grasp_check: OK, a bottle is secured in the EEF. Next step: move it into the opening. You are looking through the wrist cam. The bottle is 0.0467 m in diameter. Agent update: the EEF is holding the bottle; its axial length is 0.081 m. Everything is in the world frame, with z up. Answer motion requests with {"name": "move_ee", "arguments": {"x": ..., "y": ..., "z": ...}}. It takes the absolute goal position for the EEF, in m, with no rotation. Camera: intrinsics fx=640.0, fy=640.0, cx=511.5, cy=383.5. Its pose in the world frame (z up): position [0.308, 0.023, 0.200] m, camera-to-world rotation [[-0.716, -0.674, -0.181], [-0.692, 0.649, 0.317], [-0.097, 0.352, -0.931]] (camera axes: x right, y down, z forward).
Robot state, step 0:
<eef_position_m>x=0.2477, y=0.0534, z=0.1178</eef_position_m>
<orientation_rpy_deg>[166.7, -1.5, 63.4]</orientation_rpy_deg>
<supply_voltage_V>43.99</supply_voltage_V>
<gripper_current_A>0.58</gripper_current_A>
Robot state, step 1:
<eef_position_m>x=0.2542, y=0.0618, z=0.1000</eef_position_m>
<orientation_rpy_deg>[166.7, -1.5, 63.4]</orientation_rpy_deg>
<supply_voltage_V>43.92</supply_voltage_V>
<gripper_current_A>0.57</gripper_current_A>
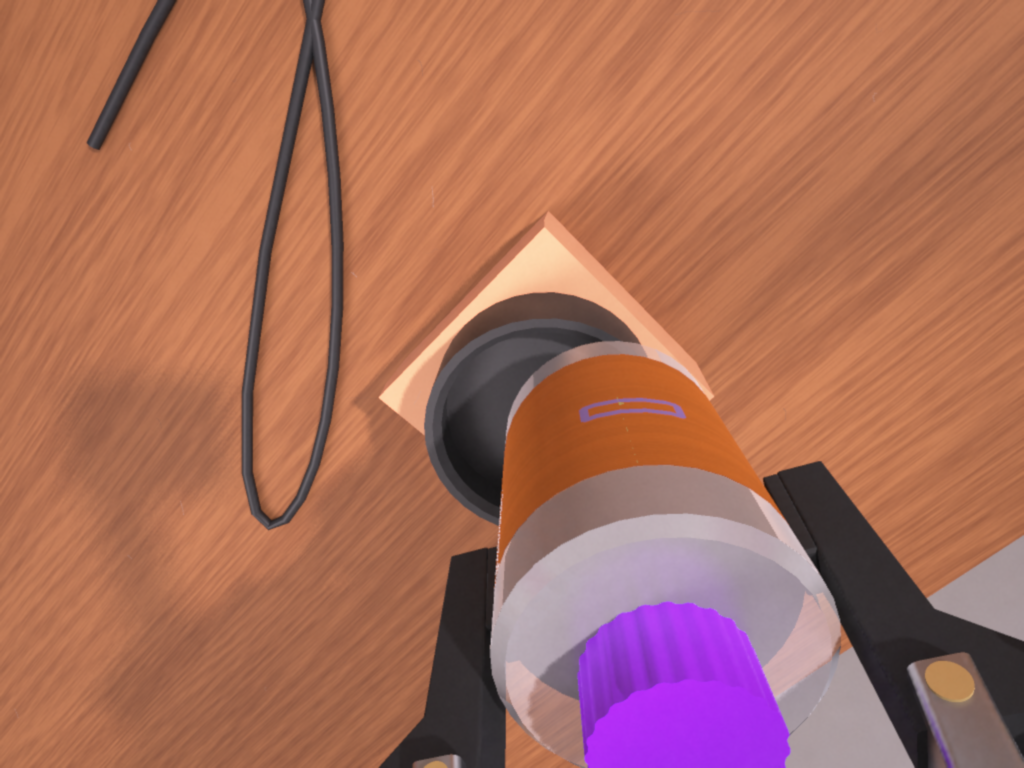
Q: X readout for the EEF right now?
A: 0.2542 m
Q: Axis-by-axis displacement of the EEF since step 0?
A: x=0.0065, y=0.0084, z=-0.0178
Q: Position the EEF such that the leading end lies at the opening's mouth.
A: {"name": "move_ee", "arguments": {"x": 0.2611, "y": 0.0758, "z": 0.0907}}
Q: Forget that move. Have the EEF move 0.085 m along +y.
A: {"name": "move_ee", "arguments": {"x": 0.2542, "y": 0.1468, "z": 0.1000}}
